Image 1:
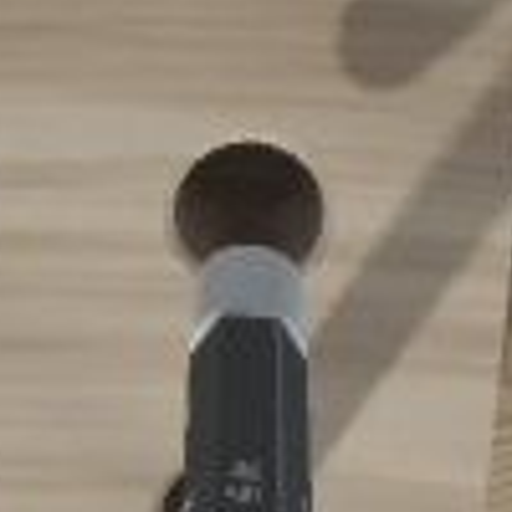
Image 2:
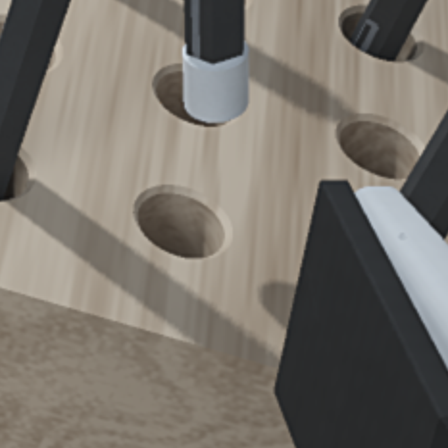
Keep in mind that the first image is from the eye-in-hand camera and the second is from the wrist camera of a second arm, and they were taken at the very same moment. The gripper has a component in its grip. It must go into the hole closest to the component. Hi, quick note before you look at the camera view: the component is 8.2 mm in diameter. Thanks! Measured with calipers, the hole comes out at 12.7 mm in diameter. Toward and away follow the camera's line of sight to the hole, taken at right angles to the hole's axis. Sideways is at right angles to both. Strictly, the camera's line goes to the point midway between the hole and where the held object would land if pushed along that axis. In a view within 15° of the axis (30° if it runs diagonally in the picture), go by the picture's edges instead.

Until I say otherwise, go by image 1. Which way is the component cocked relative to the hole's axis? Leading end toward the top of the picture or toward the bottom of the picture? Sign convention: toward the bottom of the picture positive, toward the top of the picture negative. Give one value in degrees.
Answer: -19

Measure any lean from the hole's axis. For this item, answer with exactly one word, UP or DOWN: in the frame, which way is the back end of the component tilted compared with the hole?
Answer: DOWN

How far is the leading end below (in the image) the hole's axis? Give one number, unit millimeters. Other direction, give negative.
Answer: 2.3

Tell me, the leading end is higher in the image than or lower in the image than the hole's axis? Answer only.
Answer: lower
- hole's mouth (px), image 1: (249, 213)
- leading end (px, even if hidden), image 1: (248, 284)
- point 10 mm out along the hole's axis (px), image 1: (249, 232)
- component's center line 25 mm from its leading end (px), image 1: (247, 474)
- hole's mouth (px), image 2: (182, 221)
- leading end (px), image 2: (216, 108)
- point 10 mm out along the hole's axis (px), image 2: (205, 171)
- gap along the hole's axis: 21.2 mm
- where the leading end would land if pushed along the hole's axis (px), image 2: (167, 216)
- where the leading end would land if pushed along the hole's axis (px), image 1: (247, 239)
